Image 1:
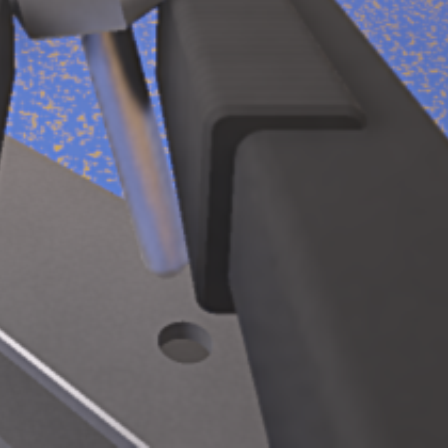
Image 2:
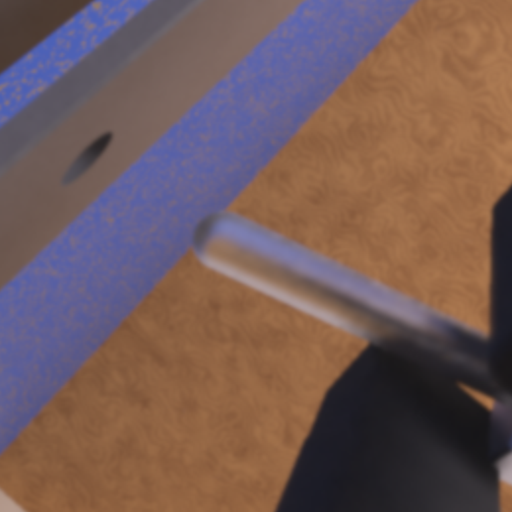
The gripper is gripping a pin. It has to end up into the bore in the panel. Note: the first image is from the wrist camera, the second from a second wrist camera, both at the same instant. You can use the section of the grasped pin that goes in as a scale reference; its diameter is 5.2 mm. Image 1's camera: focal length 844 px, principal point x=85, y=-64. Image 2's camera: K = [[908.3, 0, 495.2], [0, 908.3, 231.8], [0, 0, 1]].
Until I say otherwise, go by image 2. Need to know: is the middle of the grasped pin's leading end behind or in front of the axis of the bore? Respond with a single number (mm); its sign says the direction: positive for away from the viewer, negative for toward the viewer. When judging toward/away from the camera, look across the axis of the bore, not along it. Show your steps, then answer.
Image 2: tip at x=196, y=227, bore at x=87, y=158
Image 1: tip at x=170, y=271, bore at x=185, y=342
Let g be the gap along the axis, d the offset away from image 2's camera, and s the offset downward in image 2
s ≈ -1.2 mm
In image 2 it looks 10.4 mm out along the axis: 0.98 g + 0.21 d = 10.4
In image 1 it looks 6.6 mm out along the axis: 0.73 g + 0.66 d - 0.19 s = 6.6
Solving: g = 11.2 mm, d = -2.7 mm
Answer: -2.7
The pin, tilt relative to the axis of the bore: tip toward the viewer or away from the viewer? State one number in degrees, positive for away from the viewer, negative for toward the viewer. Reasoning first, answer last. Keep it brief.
If it were straight, the pin would be seen about 85° from end-on
It's seen about 80° from end-on
Its tail end leans 85 - 80 = 5° toward the viewer, so its tip points away from the viewer
Answer: 5
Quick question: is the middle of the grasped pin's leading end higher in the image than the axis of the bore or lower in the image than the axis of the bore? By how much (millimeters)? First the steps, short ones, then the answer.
Tip at x=196, y=227, bore at x=87, y=158
Gap along the axis ≈ 11.2 mm
Pushed straight in, it lands at x=91, y=144
Its miss has a component of 13.6 px toward the top of the picture
Scale that way ≈ 11.77 px/mm
Offset = 13.6 / 11.77 = 1.2 mm
Answer: 1.2 mm higher
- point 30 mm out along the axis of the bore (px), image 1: x=195, y=105
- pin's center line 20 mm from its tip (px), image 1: x=126, y=109
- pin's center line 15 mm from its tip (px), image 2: x=351, y=301
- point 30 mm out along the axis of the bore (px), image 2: x=351, y=367
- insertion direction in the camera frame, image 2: [-0.75, -0.64, -0.15]
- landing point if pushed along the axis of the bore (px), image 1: x=167, y=355
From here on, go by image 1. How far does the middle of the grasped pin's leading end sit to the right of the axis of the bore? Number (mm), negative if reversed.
-1.9
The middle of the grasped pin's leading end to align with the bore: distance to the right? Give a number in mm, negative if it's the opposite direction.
1.9
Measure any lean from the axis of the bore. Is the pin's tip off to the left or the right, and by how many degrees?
The right, 14°
